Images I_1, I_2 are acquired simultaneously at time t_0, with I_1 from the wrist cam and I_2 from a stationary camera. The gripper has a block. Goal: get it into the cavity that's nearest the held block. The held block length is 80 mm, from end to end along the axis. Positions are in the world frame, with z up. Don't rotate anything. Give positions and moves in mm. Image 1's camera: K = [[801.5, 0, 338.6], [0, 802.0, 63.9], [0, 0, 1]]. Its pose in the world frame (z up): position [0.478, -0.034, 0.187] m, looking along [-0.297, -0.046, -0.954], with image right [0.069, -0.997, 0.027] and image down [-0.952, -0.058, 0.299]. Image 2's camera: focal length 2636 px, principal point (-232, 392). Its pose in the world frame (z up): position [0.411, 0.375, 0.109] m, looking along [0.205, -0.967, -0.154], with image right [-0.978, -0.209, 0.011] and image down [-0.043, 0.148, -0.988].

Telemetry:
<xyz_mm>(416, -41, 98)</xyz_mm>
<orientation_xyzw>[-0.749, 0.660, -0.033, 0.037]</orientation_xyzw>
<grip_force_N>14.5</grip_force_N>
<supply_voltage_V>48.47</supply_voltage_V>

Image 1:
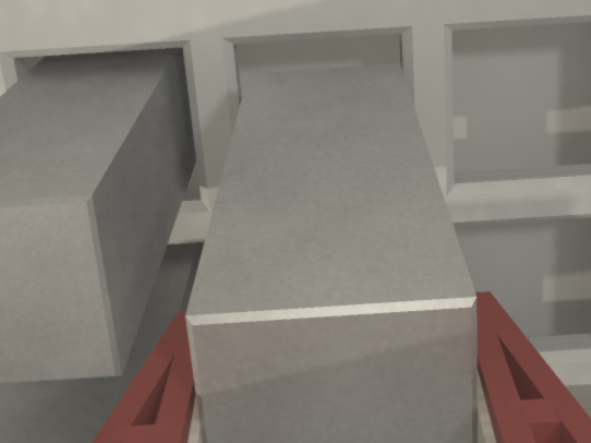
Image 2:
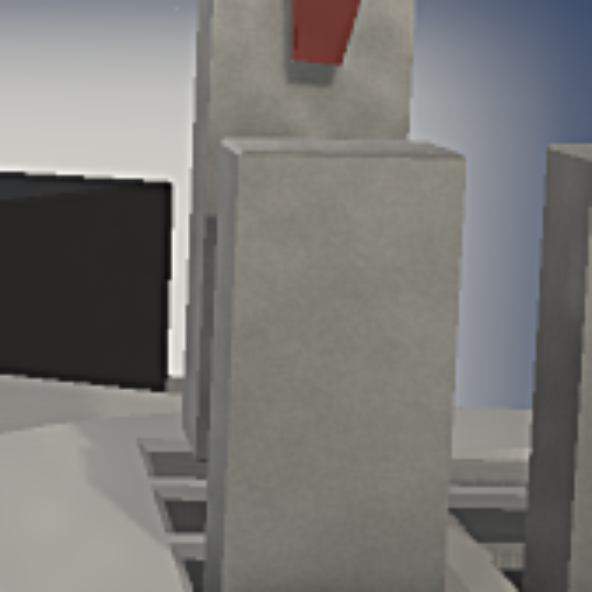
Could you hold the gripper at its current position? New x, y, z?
(416, -41, 98)
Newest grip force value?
14.5 N
